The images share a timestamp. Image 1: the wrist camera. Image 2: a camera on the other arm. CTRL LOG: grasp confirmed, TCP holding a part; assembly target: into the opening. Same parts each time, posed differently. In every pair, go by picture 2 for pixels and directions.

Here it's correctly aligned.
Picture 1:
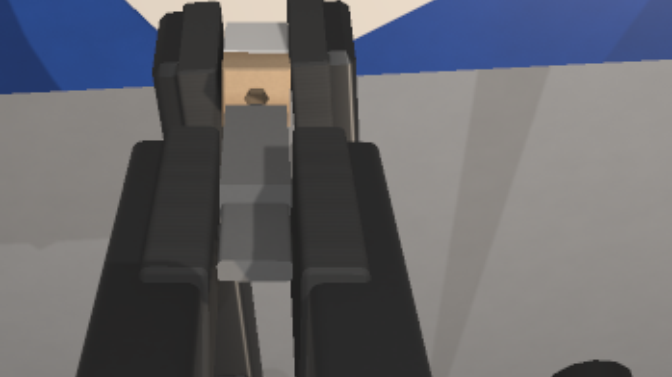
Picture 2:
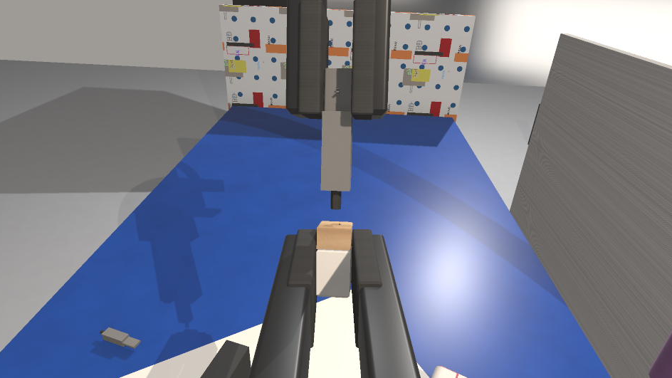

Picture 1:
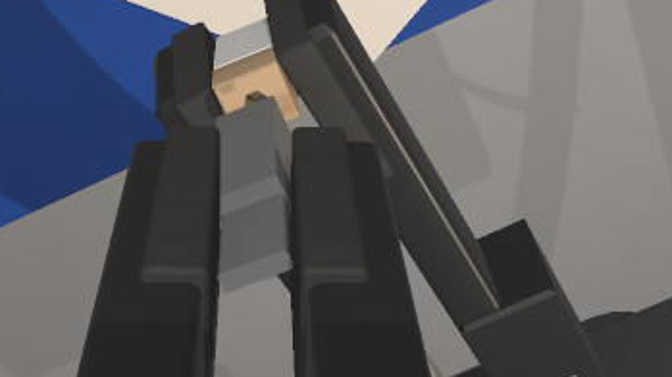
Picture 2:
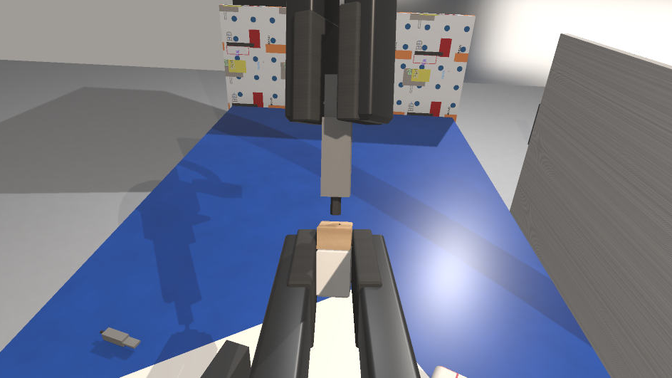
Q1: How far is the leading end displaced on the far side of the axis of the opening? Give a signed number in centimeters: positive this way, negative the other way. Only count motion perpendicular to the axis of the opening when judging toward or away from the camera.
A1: 0.00
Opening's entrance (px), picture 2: (335, 224)
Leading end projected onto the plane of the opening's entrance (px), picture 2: (335, 224)
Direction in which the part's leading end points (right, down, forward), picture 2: [-0.02, 1.00, 0.08]
